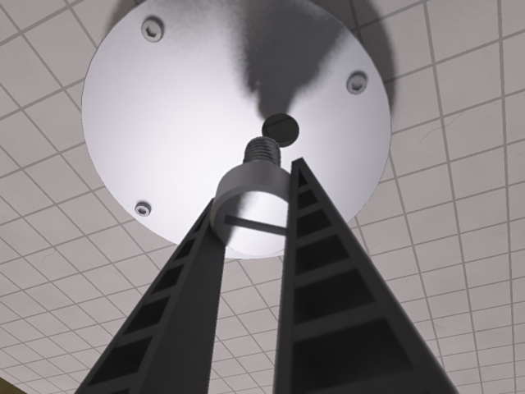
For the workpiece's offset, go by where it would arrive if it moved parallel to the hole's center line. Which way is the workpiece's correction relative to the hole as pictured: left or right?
Right

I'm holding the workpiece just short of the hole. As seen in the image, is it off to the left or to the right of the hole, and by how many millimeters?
To the left, 5.6 mm

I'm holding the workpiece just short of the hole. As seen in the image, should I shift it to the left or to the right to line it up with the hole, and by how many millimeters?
To the right, 5.6 mm

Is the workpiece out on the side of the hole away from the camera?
Yes

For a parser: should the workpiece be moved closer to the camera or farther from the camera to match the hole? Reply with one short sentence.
It should be moved closer to the camera.

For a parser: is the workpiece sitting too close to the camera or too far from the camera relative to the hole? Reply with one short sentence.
It is too far from the camera.
